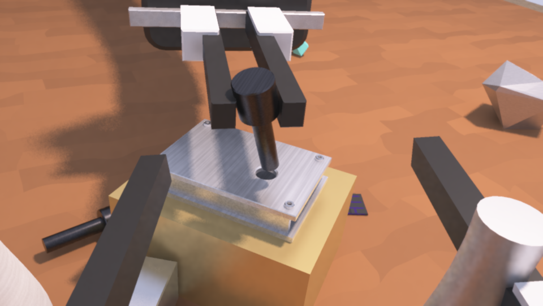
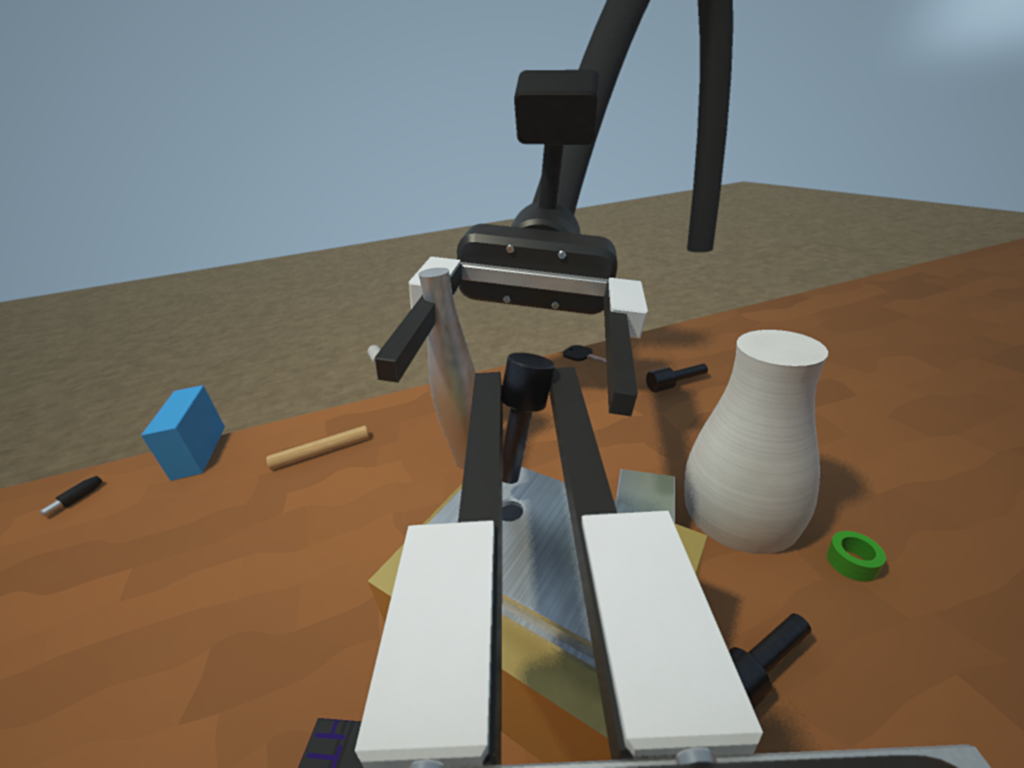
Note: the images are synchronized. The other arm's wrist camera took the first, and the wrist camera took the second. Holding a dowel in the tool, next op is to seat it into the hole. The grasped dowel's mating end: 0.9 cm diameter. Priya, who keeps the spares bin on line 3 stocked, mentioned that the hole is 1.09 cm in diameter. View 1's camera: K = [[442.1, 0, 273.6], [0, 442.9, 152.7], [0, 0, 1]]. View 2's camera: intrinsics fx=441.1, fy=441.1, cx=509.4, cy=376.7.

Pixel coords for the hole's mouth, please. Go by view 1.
[266, 172]
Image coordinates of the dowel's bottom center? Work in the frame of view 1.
[270, 164]
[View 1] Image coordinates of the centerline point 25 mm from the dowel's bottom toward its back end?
[262, 126]
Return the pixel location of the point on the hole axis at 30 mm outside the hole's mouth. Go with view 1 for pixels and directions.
[271, 120]
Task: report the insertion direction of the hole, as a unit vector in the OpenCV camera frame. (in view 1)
[-0.09, 0.84, 0.54]
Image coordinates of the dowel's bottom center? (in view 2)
[508, 477]
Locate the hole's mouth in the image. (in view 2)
[509, 509]
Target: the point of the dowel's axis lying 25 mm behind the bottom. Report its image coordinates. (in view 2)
[518, 422]
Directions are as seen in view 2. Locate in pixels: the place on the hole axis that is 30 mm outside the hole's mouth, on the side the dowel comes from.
[502, 452]
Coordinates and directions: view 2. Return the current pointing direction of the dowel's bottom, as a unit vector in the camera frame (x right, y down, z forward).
[-0.17, 0.93, 0.32]
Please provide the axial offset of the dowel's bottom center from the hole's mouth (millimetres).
10.4
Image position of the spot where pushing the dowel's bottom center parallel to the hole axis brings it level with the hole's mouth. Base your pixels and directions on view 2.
[510, 495]
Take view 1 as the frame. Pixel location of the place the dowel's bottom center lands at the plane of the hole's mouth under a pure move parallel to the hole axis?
[268, 181]
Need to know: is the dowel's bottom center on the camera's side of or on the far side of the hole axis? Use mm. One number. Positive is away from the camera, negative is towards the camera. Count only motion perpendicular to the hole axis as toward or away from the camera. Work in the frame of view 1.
-7.3
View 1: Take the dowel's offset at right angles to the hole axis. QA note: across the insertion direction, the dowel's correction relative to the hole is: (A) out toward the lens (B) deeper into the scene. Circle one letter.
B
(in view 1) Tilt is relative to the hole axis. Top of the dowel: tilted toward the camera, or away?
Toward
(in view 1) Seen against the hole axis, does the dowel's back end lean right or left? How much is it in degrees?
12° left
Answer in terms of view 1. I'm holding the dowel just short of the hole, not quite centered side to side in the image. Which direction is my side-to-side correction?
Leftward.
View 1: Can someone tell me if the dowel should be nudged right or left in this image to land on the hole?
It should be nudged left.
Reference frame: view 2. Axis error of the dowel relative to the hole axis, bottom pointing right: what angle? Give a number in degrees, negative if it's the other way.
-16
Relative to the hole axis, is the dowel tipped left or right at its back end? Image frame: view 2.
Right
